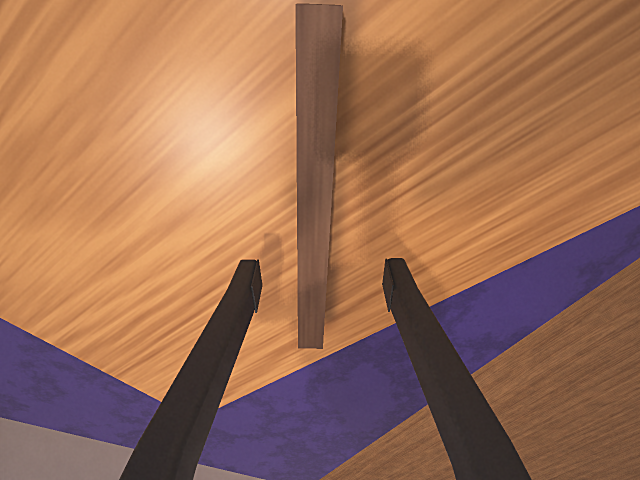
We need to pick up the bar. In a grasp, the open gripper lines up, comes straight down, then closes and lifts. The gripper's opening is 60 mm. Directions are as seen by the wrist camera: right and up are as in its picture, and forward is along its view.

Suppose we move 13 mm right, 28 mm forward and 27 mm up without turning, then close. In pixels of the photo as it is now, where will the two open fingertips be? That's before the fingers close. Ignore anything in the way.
(292, 220) and (397, 219)

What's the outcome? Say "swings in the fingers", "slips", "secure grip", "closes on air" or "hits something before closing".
secure grip
